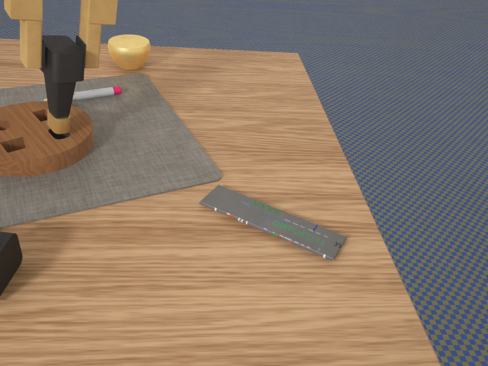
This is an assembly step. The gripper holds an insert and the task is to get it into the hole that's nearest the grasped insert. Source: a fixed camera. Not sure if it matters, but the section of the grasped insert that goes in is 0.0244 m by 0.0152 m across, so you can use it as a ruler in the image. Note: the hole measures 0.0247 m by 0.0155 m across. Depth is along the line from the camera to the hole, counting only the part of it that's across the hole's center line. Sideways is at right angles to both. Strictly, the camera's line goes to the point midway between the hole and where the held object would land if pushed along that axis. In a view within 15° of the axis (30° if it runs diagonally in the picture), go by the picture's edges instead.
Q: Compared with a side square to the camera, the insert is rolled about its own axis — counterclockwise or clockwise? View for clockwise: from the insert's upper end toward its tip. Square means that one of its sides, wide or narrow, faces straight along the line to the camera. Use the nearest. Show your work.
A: Across its tip, its midline runs from [50, 129] to [65, 127]
Square to the camera, that would run from [50, 127] to [66, 128]
So it's rolled about 23° counterclockwise
Final answer: Counterclockwise
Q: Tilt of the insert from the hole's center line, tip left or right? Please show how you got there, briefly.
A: Tip at [58, 128]
50 mm back along its center line: [59, 79]
If it were straight, that would be at [50, 79]
The difference has a component of 9.1 px right
At about 1.17 px/mm, that's 9.1 / 1.17 = 7.8 mm
Its upper end leans asin(7.8 / 50) = 9° that way, so its tip points left
Final answer: Left
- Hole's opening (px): [59, 132]
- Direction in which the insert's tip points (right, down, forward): [-0.22, 0.82, 0.52]
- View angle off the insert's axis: 61 degrees
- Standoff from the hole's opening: 5.3 mm
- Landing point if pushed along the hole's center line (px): [59, 132]
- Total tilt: 9 degrees
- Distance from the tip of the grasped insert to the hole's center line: 0.0 mm
